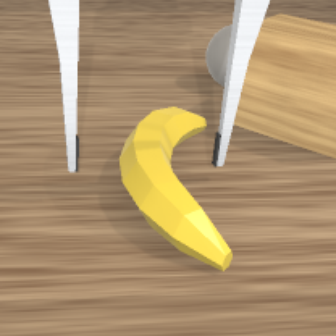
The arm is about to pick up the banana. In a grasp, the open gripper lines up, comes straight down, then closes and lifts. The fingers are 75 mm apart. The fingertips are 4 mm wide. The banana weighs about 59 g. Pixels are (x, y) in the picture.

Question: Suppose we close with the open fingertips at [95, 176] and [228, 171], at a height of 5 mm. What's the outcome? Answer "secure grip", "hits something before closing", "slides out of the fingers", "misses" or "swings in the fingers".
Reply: secure grip
